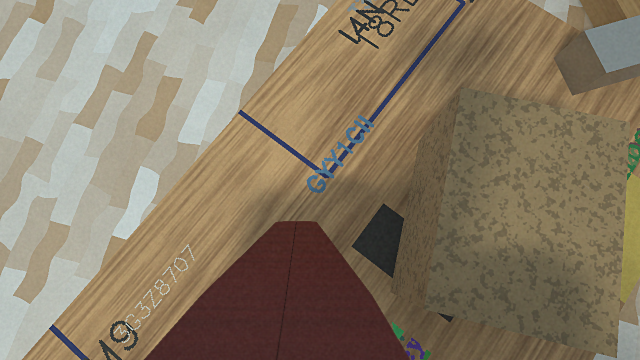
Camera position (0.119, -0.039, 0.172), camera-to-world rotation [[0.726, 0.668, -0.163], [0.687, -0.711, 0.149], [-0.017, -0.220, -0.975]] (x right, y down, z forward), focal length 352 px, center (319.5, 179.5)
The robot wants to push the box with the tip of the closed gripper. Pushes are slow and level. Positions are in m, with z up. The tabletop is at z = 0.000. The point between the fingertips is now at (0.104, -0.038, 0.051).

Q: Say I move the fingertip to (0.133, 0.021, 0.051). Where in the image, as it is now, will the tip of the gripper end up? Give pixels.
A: (470, 160)

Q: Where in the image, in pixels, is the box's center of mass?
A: (491, 220)

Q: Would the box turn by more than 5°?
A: Yes
